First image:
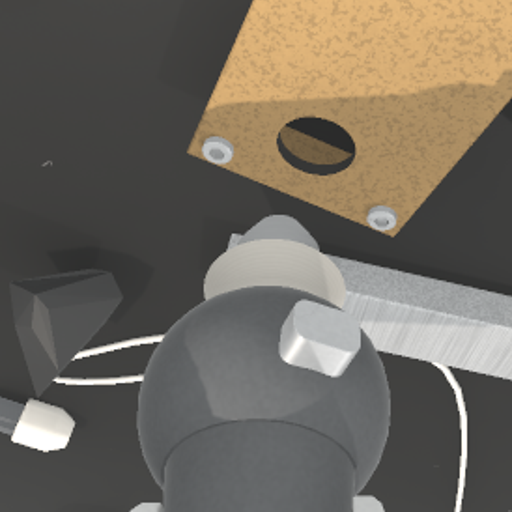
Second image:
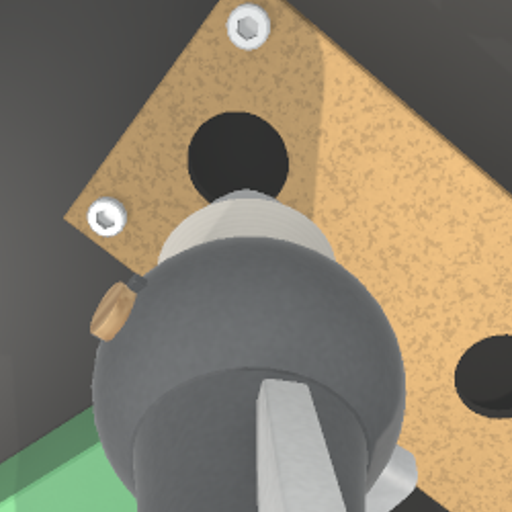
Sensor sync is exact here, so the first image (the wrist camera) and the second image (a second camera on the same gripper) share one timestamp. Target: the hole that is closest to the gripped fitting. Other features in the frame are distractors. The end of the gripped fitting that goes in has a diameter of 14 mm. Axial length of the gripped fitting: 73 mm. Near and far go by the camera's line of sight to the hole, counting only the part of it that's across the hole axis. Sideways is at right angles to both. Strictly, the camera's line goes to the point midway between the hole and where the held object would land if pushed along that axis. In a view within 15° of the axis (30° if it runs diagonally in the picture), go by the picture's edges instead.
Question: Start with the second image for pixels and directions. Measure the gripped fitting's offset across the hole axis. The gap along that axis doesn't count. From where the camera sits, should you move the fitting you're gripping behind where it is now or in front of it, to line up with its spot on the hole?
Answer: Behind

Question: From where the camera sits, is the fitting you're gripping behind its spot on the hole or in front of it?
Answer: In front

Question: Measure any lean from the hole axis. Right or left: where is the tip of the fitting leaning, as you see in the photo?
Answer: left

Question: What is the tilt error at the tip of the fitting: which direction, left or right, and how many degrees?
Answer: Left, 12°

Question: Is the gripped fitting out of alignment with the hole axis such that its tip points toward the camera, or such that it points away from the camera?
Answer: Toward

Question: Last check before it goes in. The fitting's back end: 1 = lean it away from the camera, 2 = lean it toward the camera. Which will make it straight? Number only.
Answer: 2

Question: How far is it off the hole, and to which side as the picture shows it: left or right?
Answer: 4 mm to the right

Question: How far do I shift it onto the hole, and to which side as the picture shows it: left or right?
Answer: 4 mm to the left

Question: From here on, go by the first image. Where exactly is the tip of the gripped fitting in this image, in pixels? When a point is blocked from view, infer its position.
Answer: (279, 234)

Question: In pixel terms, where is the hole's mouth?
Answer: (316, 147)

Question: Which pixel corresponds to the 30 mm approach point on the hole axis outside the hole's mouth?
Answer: (287, 266)

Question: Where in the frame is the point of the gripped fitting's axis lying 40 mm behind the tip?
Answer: (264, 431)

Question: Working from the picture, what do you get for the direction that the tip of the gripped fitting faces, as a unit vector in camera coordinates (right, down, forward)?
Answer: [-0.03, -0.60, 0.80]

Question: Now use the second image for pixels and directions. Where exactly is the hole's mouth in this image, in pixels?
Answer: (237, 163)

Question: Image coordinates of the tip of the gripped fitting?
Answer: (245, 218)

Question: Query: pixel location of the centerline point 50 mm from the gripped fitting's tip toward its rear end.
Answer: (250, 482)

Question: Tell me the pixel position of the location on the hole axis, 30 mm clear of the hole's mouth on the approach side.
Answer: (206, 230)

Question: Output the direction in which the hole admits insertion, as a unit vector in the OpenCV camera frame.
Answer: [0.13, -0.51, 0.85]

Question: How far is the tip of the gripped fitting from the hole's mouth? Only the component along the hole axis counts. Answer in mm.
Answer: 27 mm

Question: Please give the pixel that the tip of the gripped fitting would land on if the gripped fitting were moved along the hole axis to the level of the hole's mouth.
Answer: (268, 160)

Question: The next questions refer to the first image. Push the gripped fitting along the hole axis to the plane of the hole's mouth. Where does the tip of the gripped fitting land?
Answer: (306, 129)

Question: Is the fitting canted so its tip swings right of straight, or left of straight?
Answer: Left

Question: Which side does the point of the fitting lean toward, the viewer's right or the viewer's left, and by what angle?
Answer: The viewer's left, 7°
